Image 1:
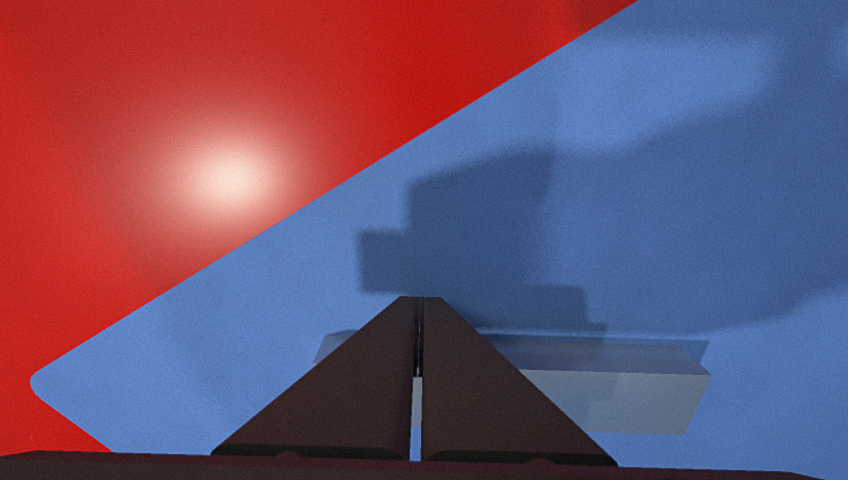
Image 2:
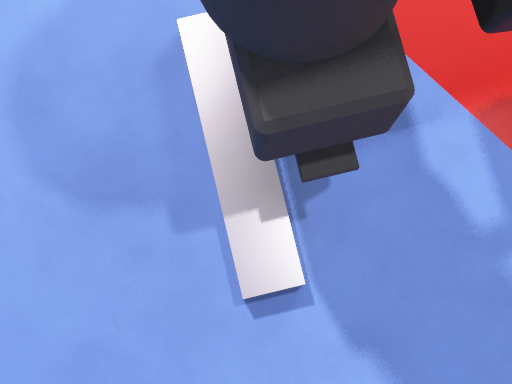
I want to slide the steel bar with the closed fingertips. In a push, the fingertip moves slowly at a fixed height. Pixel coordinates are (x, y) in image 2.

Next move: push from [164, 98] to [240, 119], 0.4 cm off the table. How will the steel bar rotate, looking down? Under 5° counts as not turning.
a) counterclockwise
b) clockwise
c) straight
b
